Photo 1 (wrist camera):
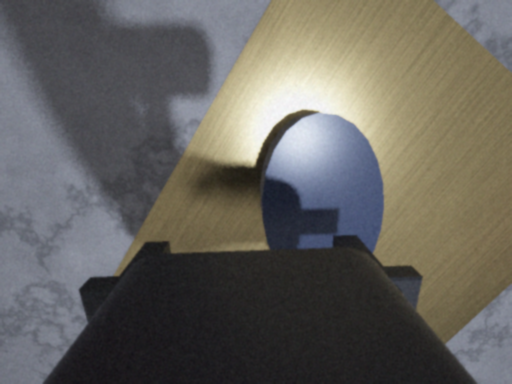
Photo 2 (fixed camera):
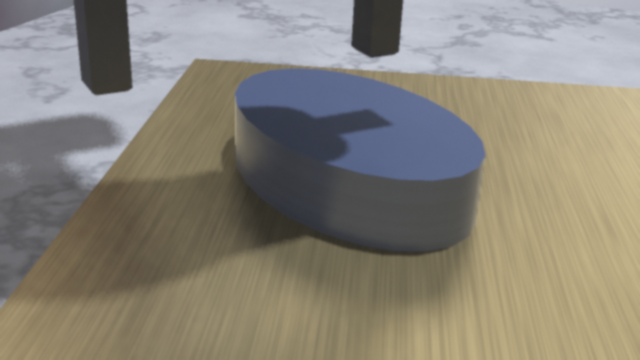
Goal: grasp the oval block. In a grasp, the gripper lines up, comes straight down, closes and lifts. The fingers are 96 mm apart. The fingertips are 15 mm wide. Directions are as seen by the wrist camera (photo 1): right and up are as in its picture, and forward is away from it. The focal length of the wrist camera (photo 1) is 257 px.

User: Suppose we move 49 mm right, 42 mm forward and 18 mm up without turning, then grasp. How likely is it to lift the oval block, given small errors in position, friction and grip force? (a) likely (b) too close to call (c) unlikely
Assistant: a

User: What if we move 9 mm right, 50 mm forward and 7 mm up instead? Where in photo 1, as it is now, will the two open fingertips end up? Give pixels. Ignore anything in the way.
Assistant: [203, 227] and [323, 223]

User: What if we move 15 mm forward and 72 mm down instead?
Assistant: [179, 356] and [324, 350]

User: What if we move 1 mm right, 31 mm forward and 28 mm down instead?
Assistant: [187, 280] and [320, 275]

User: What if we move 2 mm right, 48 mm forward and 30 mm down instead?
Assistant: [194, 275] and [316, 270]
